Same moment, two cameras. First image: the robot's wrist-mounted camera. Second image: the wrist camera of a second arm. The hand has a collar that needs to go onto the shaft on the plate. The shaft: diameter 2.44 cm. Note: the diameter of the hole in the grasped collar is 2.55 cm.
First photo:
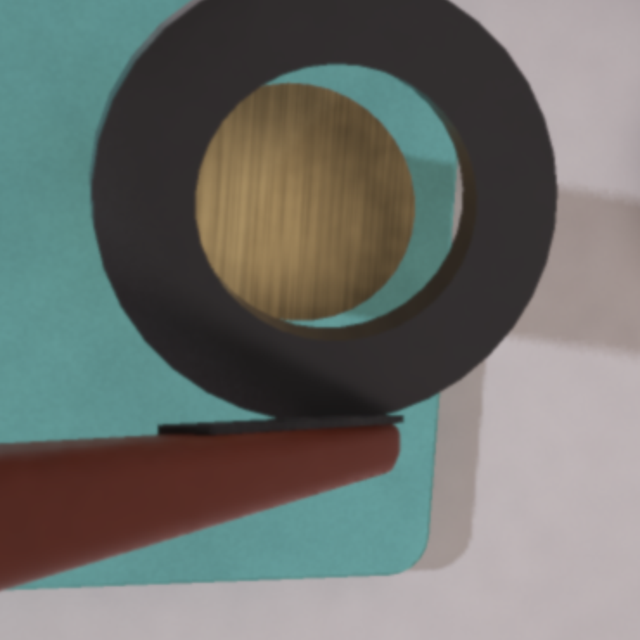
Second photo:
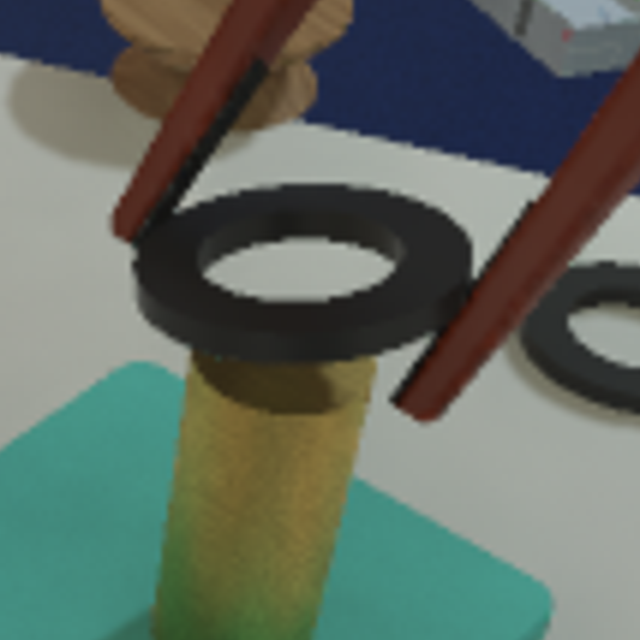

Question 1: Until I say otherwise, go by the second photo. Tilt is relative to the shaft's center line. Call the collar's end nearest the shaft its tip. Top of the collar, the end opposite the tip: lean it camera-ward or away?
Camera-ward

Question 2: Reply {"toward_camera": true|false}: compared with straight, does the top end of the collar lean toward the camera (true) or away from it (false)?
{"toward_camera": false}

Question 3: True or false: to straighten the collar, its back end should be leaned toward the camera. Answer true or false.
true

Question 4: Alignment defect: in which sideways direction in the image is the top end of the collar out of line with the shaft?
Left

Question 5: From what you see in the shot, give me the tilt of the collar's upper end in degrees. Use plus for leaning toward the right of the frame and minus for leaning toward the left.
-9.8°
